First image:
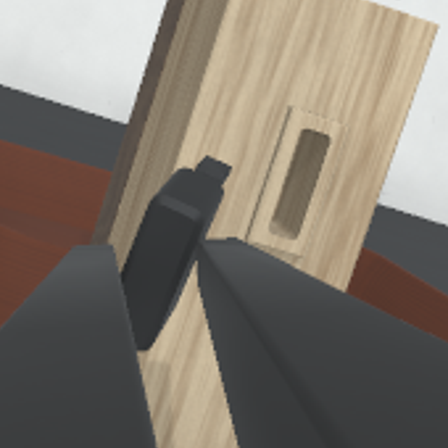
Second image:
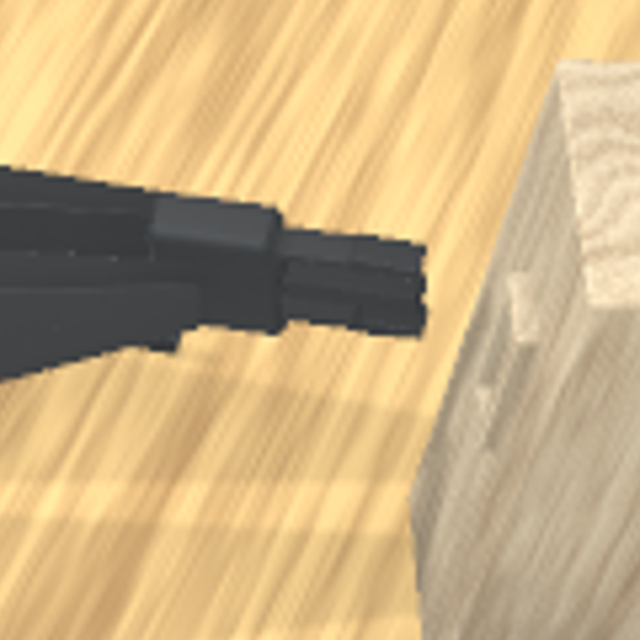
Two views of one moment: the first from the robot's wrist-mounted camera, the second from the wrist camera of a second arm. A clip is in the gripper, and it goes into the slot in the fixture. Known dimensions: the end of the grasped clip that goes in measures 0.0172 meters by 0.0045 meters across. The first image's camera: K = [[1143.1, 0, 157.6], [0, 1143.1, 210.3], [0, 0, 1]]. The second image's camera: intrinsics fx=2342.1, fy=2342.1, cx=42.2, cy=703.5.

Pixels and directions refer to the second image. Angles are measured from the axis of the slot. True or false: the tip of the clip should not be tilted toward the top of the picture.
False
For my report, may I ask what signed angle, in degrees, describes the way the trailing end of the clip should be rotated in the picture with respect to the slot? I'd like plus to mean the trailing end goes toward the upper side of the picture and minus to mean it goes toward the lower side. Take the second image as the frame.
-7°
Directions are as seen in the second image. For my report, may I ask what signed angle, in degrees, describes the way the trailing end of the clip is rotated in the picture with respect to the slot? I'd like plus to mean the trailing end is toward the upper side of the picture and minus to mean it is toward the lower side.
+7°
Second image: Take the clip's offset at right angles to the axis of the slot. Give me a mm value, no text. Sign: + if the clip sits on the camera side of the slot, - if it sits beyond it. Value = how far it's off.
-14.9
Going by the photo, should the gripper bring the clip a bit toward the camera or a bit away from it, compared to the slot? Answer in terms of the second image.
A bit toward the camera, 14.9 mm.
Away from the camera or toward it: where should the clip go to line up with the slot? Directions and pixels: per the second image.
Toward it
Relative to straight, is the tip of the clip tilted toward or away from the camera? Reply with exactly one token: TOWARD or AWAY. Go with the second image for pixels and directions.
TOWARD
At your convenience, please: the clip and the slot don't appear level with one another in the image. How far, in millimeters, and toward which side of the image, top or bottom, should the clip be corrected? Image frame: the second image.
Toward the bottom, 8.5 mm
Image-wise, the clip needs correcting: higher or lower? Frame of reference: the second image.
Lower
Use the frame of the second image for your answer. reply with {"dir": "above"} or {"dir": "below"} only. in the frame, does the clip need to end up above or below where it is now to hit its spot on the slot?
{"dir": "below"}
